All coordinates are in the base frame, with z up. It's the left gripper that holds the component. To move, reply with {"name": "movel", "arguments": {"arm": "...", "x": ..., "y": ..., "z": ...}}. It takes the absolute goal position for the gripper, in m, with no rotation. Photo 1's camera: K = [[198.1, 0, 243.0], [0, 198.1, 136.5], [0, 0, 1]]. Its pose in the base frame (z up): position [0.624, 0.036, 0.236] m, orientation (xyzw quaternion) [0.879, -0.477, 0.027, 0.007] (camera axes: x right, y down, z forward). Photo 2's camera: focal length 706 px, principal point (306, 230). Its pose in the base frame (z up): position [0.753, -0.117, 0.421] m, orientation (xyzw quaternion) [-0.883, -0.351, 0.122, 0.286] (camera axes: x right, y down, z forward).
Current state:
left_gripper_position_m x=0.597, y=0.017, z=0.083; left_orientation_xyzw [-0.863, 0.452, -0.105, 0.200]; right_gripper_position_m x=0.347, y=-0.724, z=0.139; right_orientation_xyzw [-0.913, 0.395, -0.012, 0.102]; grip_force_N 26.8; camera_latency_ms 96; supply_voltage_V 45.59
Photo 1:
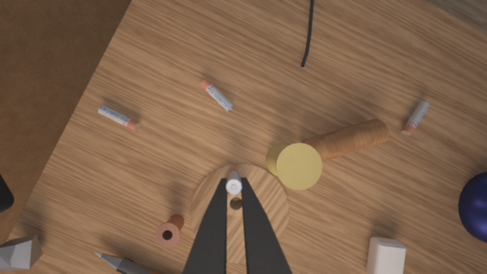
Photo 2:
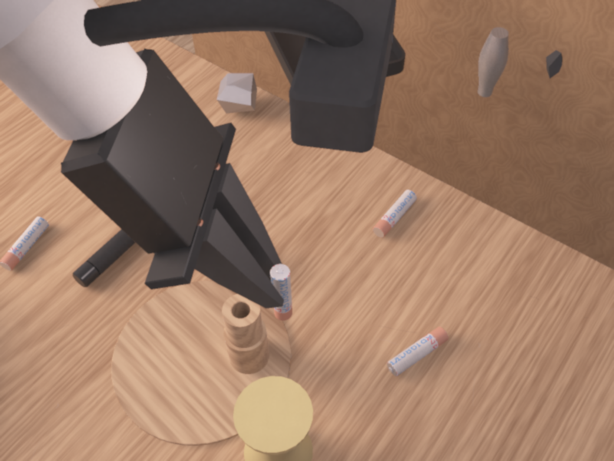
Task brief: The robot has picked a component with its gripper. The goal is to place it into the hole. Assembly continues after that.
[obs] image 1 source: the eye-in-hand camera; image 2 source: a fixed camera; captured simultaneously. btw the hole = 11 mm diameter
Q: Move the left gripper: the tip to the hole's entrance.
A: {"name": "movel", "arguments": {"arm": "left", "x": 0.577, "y": 0.002, "z": 0.083}}
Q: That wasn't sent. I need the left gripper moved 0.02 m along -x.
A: {"name": "movel", "arguments": {"arm": "left", "x": 0.577, "y": 0.017, "z": 0.083}}
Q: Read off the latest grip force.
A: 26.8 N
